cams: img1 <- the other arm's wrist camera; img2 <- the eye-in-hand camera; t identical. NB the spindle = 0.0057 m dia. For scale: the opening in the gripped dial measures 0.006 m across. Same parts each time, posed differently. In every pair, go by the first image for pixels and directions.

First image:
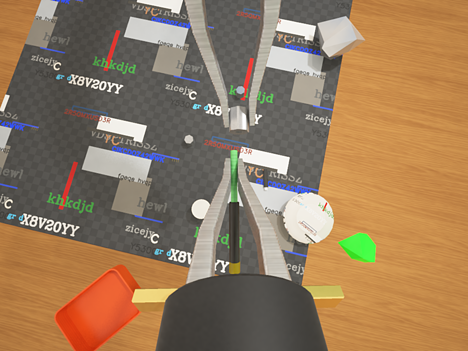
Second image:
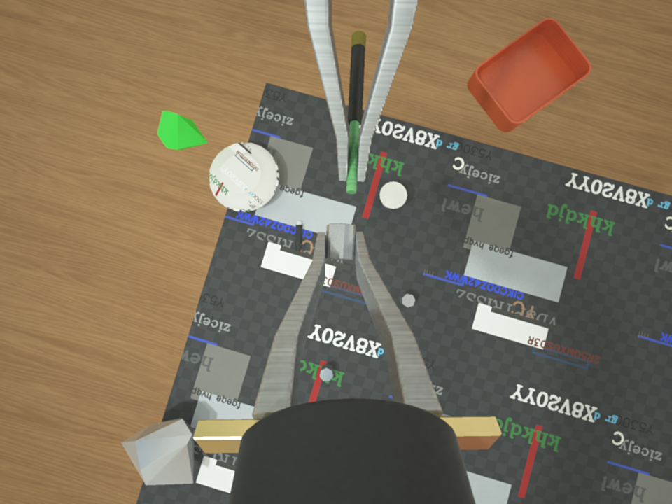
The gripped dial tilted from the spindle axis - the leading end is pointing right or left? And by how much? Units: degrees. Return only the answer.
0 degrees

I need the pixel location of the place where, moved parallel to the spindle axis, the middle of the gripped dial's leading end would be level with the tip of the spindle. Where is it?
(239, 151)

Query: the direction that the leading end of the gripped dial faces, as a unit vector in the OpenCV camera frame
[0.00, 1.00, -0.09]

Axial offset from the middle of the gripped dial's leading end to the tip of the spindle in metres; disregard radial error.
0.0176 m

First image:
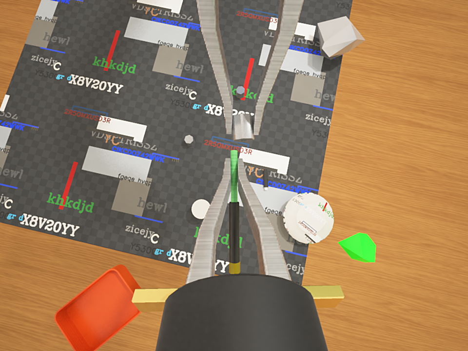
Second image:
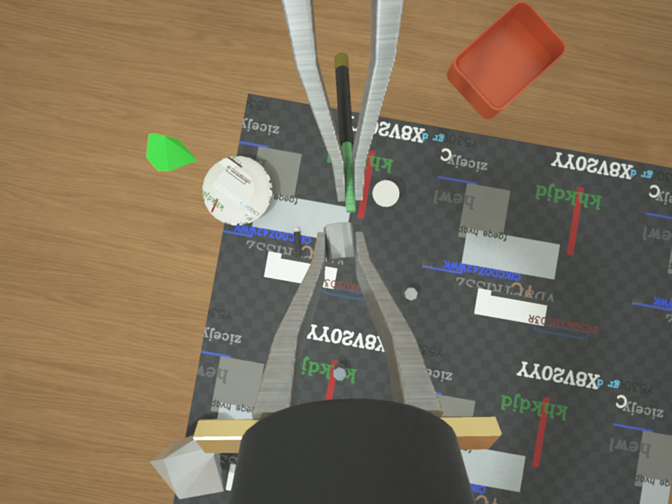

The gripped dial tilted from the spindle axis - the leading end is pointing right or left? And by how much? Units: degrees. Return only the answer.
right, 4 degrees

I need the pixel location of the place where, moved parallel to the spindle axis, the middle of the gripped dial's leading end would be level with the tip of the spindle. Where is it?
(243, 150)

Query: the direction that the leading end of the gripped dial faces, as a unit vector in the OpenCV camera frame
[0.07, 1.00, -0.02]

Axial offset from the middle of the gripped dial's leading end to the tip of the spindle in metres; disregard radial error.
0.0084 m

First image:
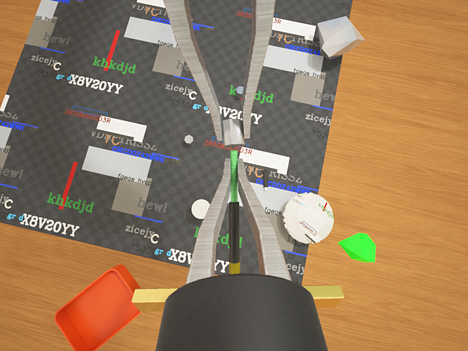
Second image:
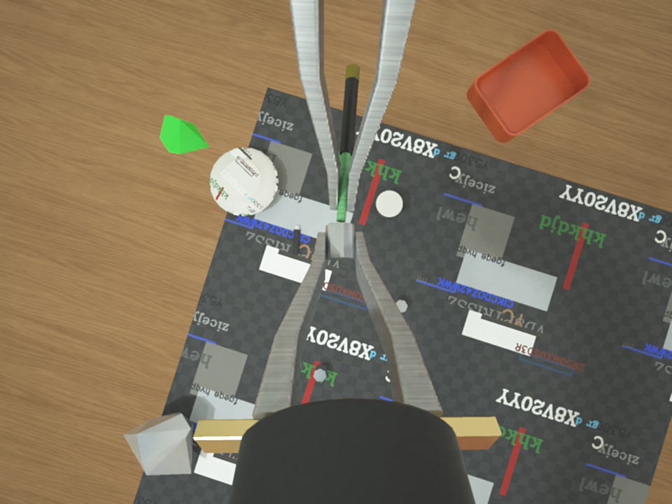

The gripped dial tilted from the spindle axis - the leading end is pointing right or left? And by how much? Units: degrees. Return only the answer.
right, 5 degrees

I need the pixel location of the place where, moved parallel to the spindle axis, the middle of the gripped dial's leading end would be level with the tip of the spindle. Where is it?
(234, 150)

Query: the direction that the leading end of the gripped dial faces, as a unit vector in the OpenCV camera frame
[0.09, 1.00, -0.01]

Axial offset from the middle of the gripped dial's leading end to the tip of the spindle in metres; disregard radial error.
0.0035 m
